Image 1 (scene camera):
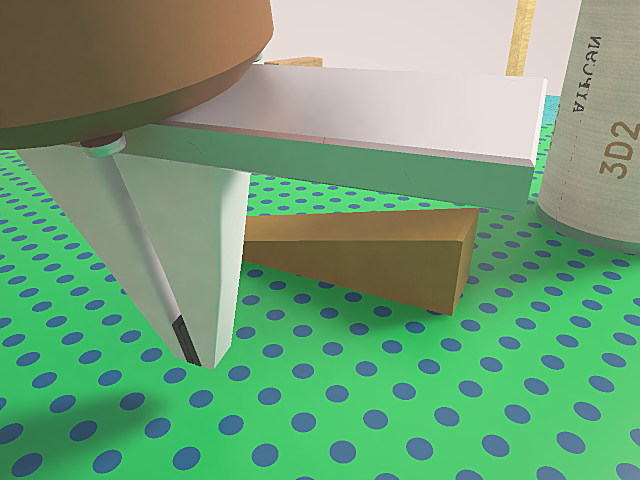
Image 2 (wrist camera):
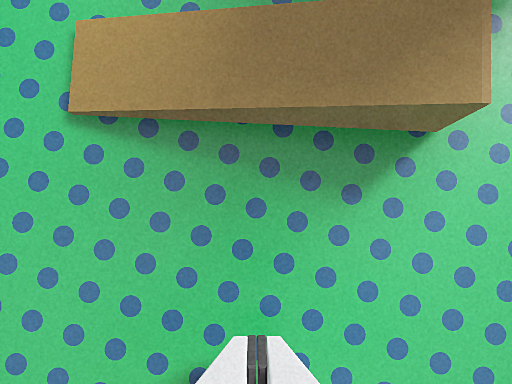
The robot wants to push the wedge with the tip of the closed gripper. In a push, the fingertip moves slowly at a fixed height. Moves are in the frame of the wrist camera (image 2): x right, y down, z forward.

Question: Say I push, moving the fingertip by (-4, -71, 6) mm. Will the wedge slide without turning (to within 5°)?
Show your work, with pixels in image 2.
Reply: The push goes from (256, 350) to (242, 67).
In image 2, it goes mostly up.
The center of mass is at (308, 67). Projected to the push's height, it's at (310, 63).
The push's line passes left of the center of mass.
Pushing up, left of the center of mass, turns it clockwise.
Answer: No.

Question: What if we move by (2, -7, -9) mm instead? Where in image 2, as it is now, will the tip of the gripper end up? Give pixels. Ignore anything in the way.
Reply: (265, 335)

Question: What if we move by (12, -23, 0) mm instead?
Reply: (304, 255)
